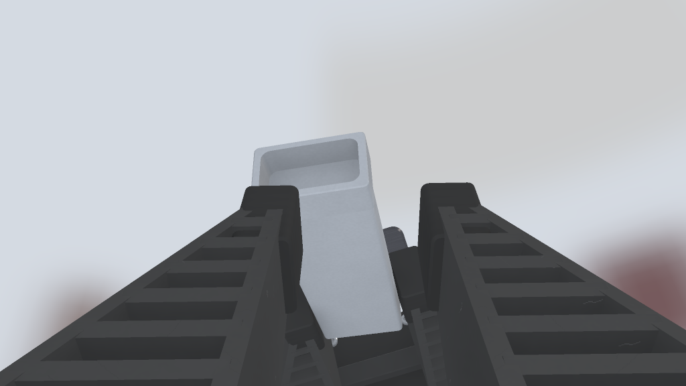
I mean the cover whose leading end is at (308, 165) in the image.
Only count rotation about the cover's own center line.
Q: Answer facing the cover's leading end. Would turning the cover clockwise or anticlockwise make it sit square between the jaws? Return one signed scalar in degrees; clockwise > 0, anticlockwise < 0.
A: -10.3

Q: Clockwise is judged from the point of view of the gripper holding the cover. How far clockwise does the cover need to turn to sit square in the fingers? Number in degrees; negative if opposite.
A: 10.3

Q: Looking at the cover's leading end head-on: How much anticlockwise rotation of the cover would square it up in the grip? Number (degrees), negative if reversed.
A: 10.3

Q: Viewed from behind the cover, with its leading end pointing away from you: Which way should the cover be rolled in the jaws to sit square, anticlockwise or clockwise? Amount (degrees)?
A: Clockwise, 10.3°
